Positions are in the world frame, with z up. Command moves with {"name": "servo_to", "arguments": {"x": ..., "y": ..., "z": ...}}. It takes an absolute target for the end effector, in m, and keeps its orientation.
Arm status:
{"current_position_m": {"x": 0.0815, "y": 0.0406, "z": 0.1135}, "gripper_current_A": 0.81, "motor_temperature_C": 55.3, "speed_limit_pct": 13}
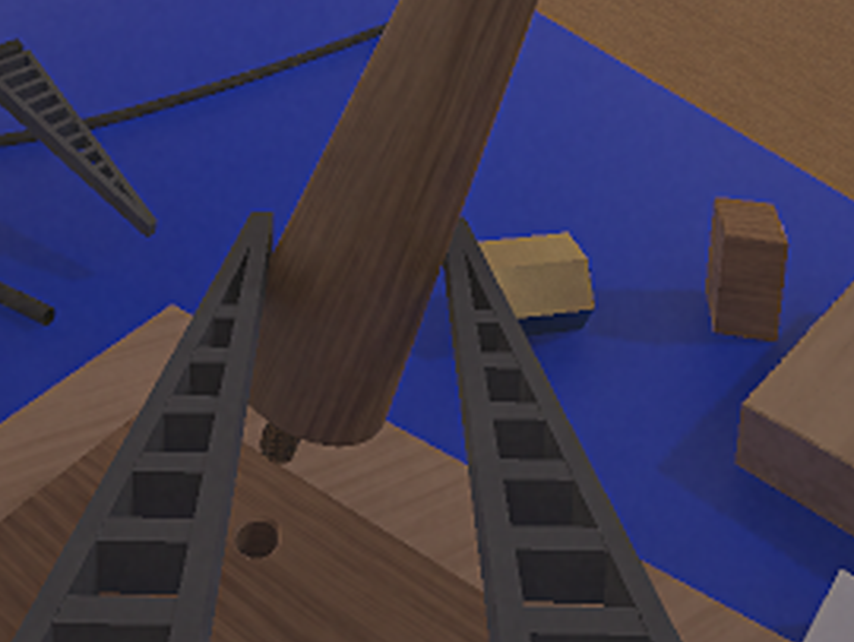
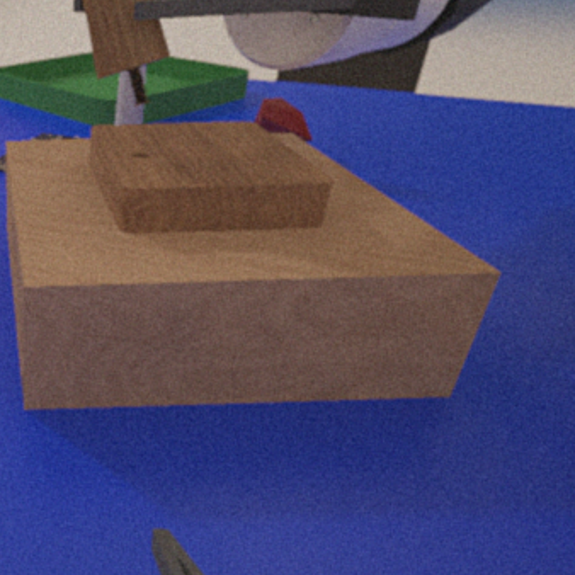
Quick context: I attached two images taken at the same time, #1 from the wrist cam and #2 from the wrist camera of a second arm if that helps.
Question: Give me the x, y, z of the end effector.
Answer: {"x": 0.0815, "y": 0.0406, "z": 0.1135}

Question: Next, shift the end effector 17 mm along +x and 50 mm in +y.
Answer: {"name": "servo_to", "arguments": {"x": 0.0985, "y": 0.0906, "z": 0.1135}}
